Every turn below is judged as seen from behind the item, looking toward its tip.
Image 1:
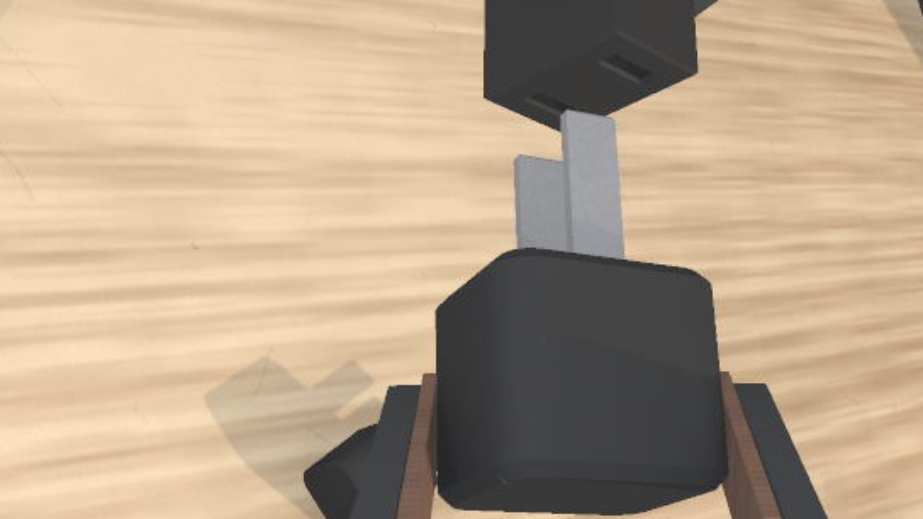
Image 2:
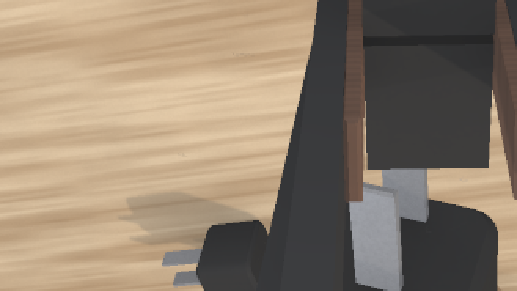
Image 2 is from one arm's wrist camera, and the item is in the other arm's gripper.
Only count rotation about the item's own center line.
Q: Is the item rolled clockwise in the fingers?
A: Yes
